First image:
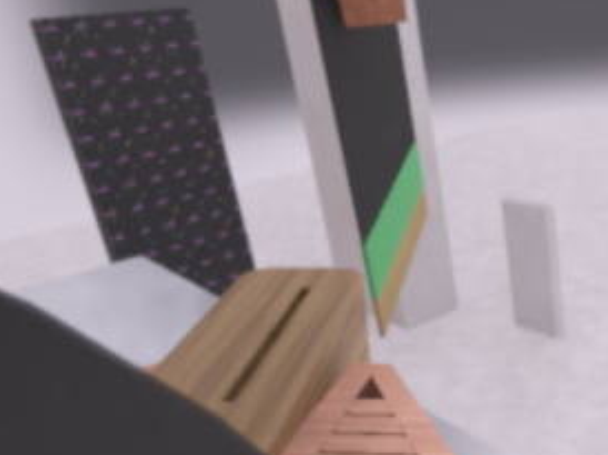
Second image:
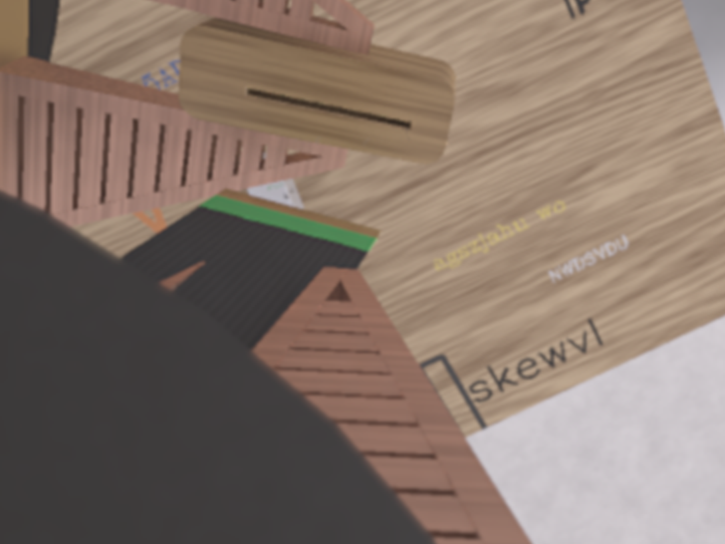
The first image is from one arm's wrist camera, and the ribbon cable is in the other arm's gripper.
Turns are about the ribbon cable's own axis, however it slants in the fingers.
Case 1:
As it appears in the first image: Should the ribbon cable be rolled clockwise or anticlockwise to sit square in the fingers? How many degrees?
anticlockwise, 13°
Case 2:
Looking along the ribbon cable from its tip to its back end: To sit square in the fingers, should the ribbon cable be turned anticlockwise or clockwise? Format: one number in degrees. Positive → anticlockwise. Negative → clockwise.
-13
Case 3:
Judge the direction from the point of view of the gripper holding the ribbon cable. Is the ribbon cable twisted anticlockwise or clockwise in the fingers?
clockwise
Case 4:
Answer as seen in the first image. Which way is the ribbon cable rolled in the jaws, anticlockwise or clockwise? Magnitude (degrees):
clockwise, 13°
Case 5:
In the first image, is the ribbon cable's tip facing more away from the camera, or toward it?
away
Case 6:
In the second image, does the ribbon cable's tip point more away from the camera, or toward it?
away
